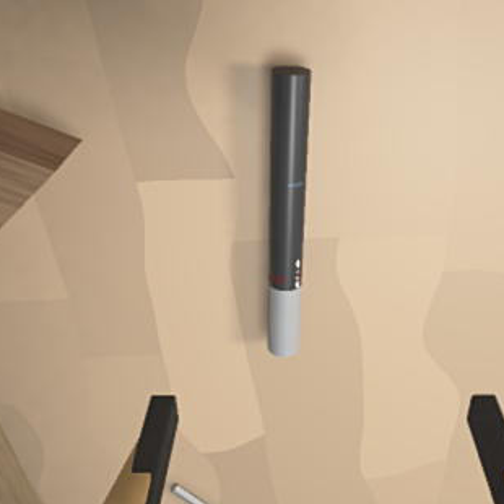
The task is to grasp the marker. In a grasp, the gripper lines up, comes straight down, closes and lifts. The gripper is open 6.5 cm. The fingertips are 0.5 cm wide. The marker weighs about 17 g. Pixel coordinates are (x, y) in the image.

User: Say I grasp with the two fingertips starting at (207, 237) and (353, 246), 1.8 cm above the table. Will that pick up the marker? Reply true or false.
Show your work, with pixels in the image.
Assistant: Way in: clear.
Between the pads: nothing. They close 0.2 cm short of it.
Answer: false
